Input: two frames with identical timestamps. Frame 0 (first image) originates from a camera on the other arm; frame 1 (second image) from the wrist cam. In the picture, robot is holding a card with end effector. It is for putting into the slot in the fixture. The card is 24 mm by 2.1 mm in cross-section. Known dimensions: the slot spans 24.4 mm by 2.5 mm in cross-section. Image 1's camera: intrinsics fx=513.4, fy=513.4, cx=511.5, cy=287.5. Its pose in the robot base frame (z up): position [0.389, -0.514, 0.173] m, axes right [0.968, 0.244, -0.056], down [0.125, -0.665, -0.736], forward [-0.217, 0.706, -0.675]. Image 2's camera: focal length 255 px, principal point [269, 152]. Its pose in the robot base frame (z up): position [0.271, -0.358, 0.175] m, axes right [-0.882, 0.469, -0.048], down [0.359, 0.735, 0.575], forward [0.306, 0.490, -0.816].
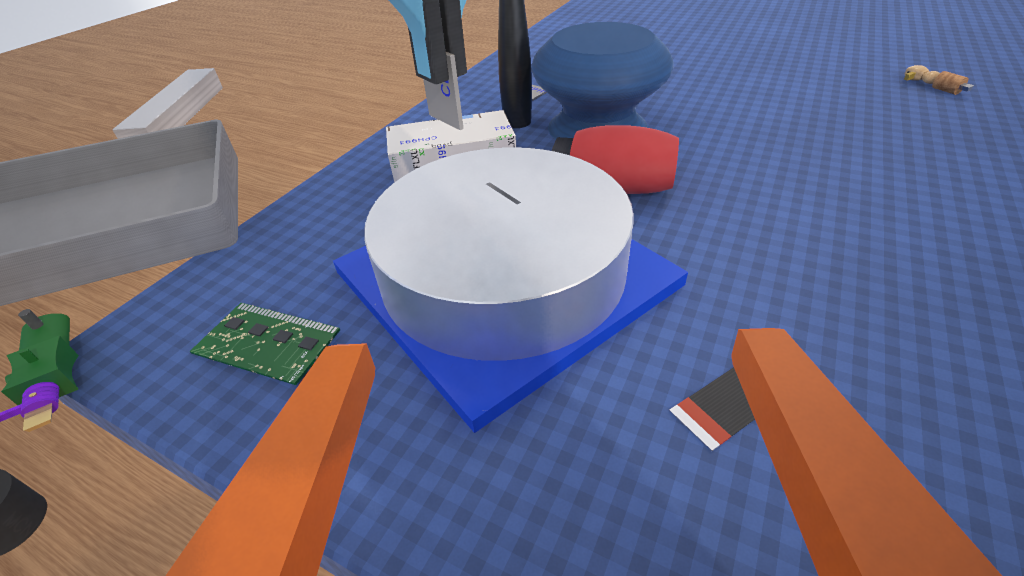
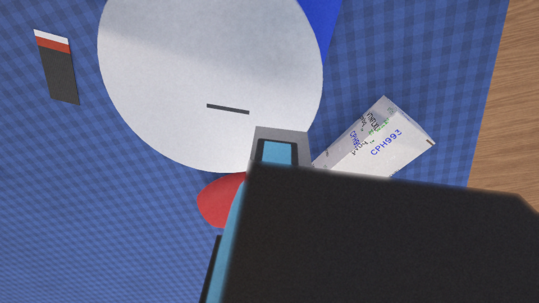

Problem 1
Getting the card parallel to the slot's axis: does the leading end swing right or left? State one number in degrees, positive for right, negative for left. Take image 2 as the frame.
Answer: 0
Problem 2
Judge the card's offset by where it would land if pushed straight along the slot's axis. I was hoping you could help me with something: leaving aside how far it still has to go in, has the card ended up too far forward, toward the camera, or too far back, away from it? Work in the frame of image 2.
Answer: forward
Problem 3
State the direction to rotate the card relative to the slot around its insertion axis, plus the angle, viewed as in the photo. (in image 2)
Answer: clockwise, 3°
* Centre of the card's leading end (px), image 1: [446, 122]
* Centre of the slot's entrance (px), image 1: [502, 193]
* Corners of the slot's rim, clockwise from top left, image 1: [485, 184], [489, 182], [521, 202], [517, 204]
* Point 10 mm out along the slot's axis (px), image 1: [501, 174]
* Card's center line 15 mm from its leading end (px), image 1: [441, 89]
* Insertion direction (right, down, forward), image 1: [0.06, 0.74, 0.67]
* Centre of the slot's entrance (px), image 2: [228, 109]
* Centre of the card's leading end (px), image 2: [281, 130]
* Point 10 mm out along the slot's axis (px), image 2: [224, 117]
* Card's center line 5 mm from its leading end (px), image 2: [281, 136]
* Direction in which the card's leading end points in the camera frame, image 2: [0.05, -0.58, 0.82]
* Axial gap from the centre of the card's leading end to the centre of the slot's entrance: 28 mm
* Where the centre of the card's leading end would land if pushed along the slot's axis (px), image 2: [281, 105]
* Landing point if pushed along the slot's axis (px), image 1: [454, 175]
